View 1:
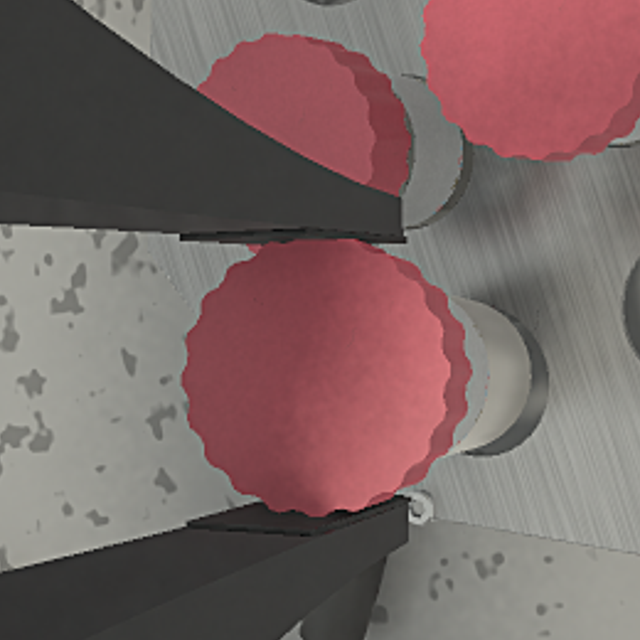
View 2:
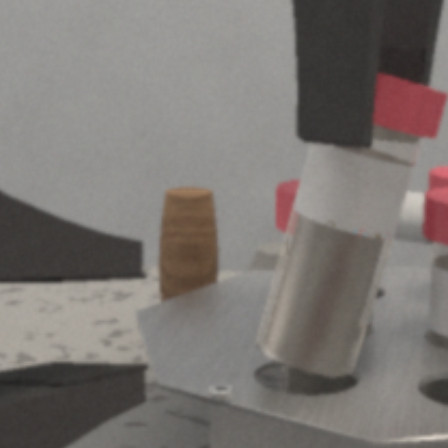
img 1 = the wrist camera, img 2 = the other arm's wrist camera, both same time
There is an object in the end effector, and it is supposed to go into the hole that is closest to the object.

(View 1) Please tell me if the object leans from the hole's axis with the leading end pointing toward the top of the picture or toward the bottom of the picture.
Down

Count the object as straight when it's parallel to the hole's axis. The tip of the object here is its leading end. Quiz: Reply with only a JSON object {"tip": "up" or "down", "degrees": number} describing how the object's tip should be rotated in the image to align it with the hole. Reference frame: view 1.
{"tip": "up", "degrees": 4}

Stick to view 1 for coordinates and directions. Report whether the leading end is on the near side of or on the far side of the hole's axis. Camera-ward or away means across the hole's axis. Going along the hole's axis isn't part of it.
Far side

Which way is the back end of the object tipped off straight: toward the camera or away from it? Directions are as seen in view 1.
The back end is tipped toward the camera.

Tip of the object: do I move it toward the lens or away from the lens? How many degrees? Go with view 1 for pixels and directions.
Toward the lens, 13°
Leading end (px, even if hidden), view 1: (457, 374)
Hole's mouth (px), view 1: (476, 380)
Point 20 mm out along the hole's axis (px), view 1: (430, 397)
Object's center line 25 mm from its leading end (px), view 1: (423, 374)
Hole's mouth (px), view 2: (306, 376)
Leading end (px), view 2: (303, 358)
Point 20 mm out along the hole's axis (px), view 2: (309, 305)
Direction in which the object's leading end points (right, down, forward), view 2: [-0.25, 0.94, 0.24]
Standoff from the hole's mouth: 4.2 mm
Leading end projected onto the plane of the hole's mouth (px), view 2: (303, 373)
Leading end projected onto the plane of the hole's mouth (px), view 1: (466, 371)

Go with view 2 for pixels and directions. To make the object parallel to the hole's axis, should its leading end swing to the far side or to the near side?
Far side

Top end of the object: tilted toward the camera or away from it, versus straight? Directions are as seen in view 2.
Away

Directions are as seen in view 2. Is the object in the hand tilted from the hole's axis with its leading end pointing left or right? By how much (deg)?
14° left
